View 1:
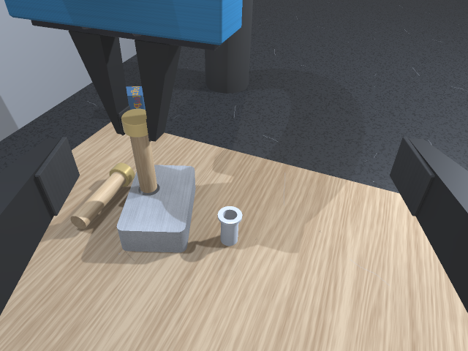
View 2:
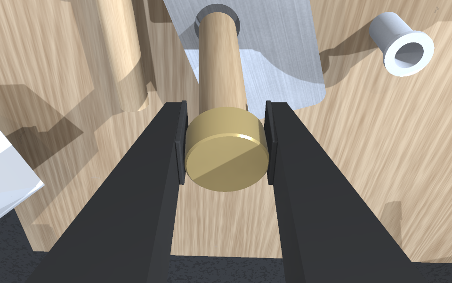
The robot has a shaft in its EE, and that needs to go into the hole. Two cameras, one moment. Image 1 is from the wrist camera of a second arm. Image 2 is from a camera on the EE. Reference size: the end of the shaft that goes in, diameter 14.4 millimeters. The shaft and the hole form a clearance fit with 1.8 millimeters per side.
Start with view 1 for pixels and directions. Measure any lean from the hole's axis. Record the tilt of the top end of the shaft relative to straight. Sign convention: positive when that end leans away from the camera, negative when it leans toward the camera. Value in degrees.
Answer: -5.0°
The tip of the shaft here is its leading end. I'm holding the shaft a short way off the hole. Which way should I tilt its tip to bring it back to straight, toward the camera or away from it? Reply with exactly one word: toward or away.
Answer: toward
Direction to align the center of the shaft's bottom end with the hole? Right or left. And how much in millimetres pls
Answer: right, 0.1 mm
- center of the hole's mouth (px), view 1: x=149, y=188
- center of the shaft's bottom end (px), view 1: x=148, y=186
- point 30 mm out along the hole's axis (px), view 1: x=144, y=160
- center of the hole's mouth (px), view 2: x=217, y=26
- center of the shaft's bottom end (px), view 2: x=217, y=29
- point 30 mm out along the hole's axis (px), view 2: x=216, y=62
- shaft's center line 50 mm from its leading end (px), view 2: x=223, y=111
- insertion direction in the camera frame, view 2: [-0.01, -0.63, 0.77]
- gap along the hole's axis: 2.4 mm
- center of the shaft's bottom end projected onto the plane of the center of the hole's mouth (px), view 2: x=217, y=27
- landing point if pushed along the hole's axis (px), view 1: x=149, y=188
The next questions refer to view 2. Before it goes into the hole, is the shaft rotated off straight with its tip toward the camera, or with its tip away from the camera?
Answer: It's rotated with its tip toward the camera.
